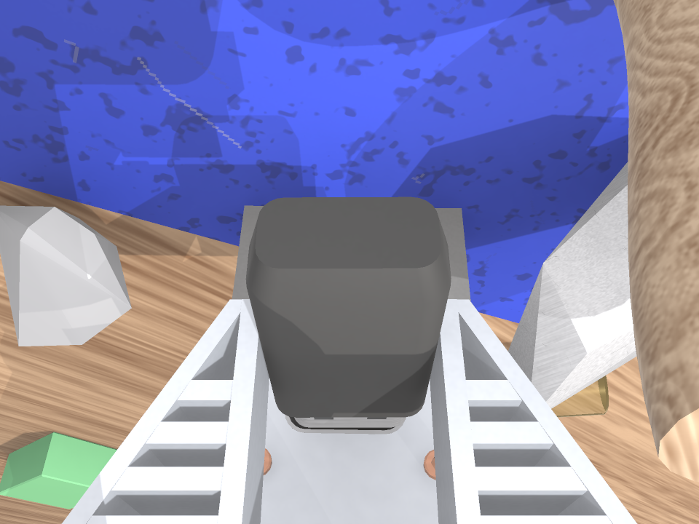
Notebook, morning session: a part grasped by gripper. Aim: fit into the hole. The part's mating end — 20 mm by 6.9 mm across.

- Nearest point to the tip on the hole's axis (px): (345, 402)

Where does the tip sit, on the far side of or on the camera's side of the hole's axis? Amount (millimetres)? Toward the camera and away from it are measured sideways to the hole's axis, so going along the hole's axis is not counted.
Camera's side, 1.1 mm

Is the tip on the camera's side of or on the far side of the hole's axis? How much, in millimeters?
Camera's side, 1.1 mm
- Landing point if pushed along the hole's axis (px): (350, 416)
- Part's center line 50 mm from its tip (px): (348, 240)
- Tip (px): (350, 408)

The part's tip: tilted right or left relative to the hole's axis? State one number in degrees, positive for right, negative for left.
0
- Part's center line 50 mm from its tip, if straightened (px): (350, 240)

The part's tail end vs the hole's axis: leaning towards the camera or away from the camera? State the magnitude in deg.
0°

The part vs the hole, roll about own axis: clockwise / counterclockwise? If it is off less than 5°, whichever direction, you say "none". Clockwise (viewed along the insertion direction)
none
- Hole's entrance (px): (345, 410)

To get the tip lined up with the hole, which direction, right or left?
Left

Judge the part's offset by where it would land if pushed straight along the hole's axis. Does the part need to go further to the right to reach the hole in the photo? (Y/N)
N

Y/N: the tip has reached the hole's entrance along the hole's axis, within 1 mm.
No
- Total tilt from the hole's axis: 0°
